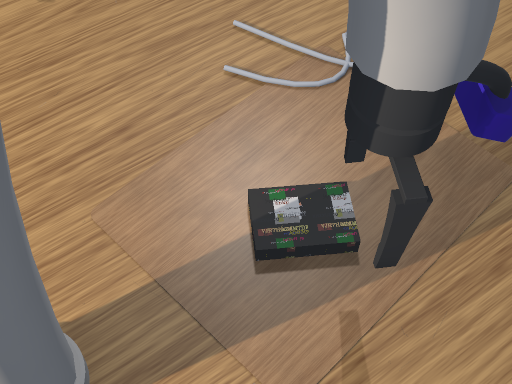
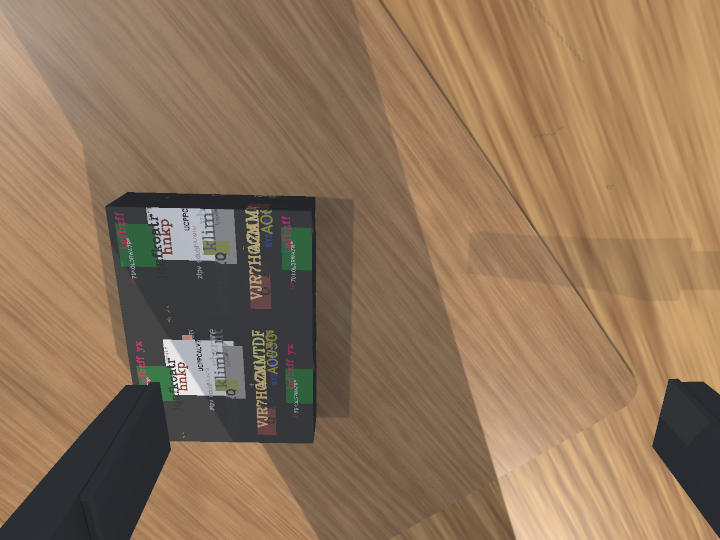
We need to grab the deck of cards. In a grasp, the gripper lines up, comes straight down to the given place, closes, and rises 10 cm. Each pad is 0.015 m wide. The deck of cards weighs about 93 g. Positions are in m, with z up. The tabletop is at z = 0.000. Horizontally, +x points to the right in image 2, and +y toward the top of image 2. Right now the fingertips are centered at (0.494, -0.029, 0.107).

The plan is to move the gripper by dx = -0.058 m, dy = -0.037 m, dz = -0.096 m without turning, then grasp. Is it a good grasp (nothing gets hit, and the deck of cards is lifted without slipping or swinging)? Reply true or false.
true

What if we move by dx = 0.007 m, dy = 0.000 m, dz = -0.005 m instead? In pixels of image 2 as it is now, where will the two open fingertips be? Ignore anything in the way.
(211, 398) and (680, 395)

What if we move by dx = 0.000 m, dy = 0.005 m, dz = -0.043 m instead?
(218, 293) and (576, 291)
